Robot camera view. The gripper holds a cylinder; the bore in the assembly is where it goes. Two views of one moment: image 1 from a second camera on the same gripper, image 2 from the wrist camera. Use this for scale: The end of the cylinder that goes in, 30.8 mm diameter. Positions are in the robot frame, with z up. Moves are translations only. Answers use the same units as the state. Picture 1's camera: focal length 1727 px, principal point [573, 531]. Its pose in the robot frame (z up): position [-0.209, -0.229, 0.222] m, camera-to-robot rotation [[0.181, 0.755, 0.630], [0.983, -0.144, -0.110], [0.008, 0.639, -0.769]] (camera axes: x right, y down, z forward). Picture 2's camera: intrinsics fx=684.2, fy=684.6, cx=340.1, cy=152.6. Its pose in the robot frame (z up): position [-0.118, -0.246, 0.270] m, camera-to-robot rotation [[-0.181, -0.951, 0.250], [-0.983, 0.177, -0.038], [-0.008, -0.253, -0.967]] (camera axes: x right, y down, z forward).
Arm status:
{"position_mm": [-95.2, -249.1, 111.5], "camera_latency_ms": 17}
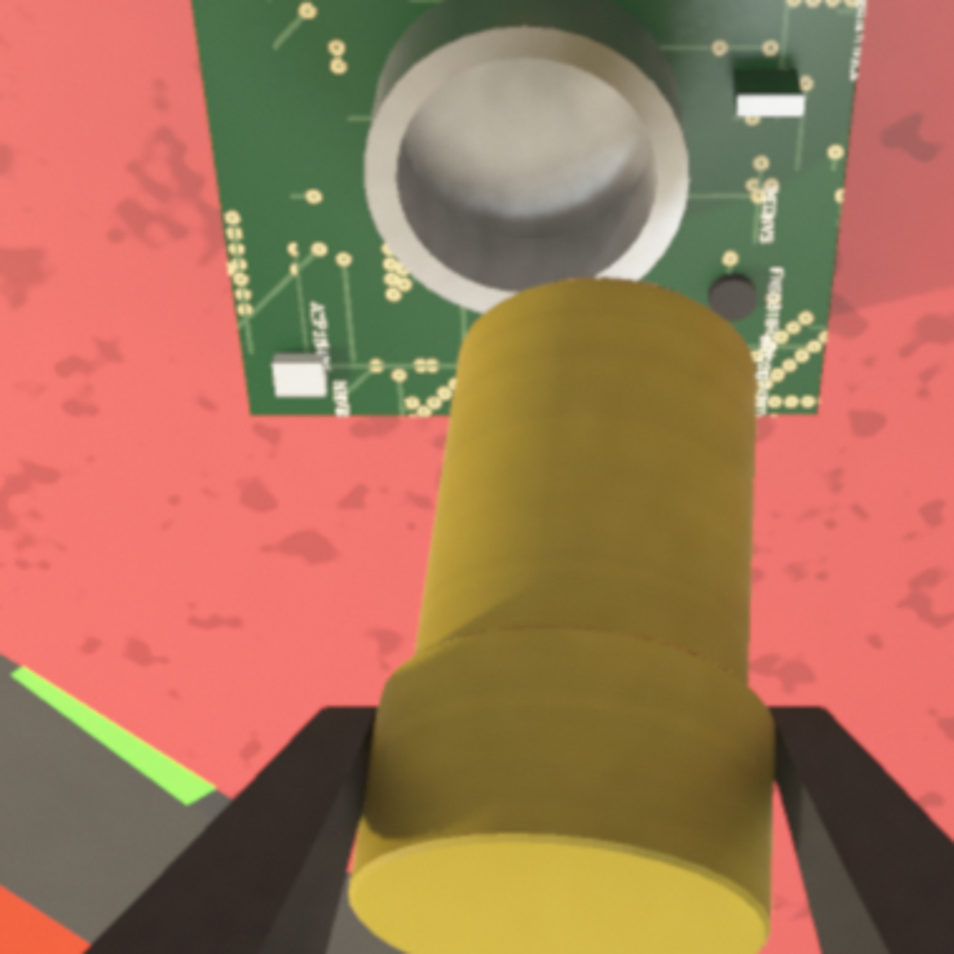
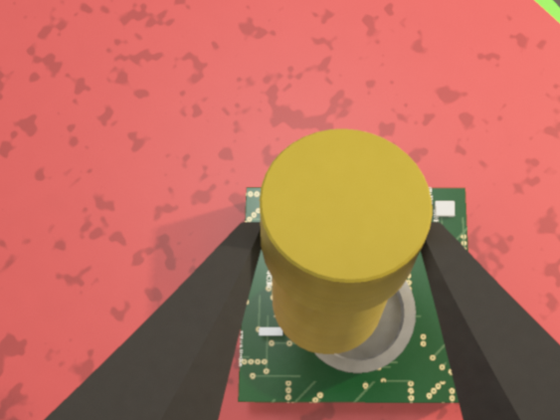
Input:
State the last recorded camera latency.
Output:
17 ms
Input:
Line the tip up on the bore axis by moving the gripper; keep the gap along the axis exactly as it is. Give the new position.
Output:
[-98.6, -257.5, 111.5]
